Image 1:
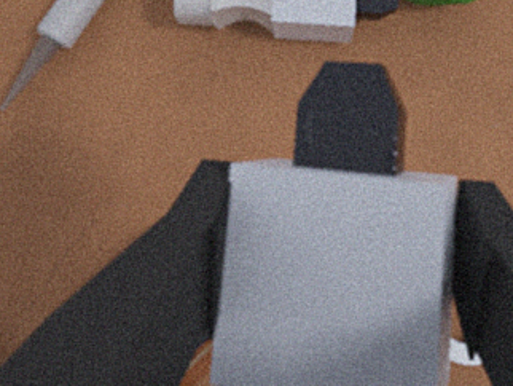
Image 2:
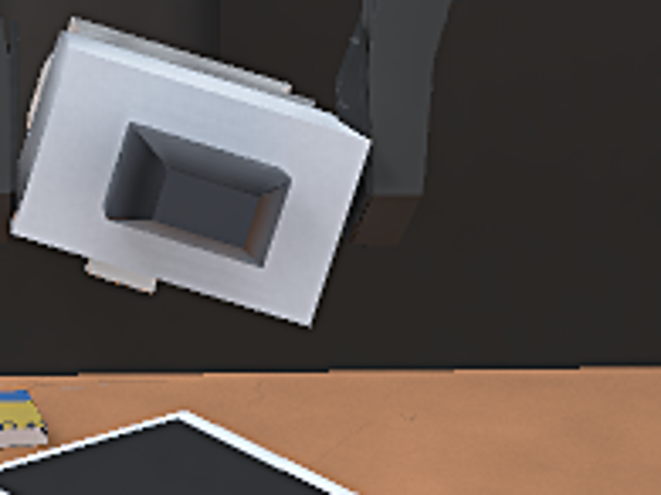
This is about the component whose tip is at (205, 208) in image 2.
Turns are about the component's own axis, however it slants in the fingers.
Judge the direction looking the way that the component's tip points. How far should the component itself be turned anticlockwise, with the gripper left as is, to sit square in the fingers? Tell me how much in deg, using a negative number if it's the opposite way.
-17
